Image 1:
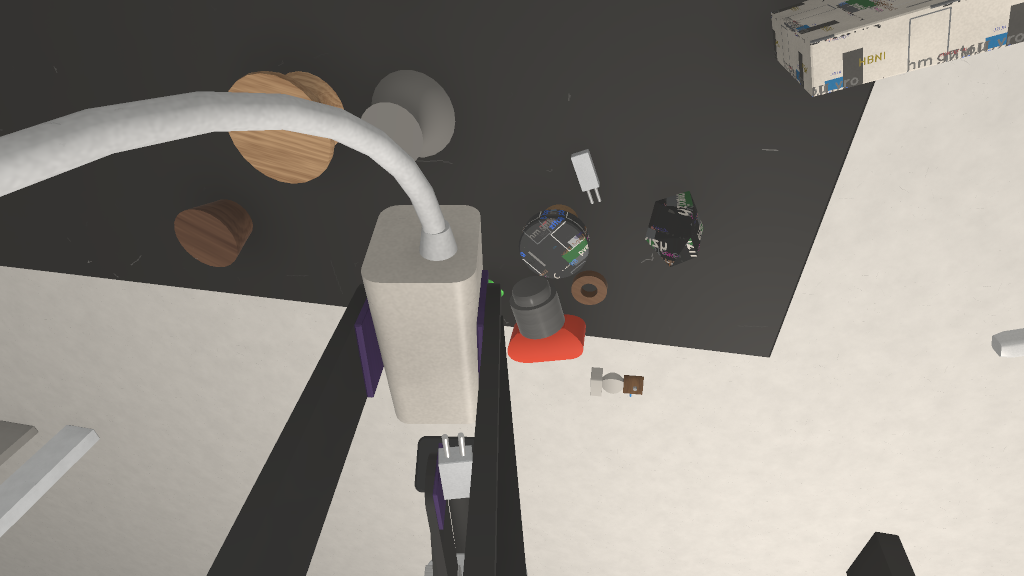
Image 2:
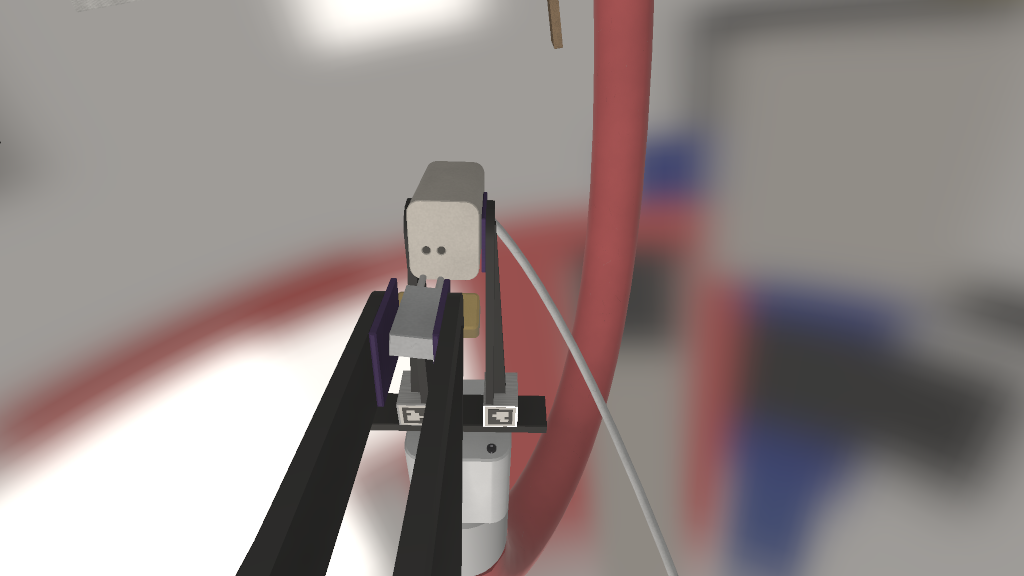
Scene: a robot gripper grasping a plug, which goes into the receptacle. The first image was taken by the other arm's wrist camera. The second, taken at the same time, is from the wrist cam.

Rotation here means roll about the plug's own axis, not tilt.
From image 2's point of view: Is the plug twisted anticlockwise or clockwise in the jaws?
Clockwise
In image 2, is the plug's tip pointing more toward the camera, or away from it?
Away
